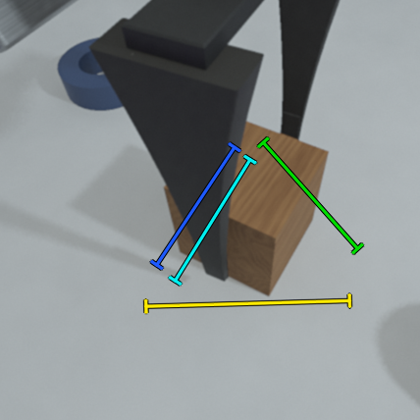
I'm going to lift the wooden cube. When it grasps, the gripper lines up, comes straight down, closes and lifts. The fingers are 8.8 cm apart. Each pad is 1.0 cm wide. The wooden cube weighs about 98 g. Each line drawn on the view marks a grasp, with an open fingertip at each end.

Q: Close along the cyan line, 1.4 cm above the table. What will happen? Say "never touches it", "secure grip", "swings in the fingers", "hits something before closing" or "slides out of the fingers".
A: secure grip
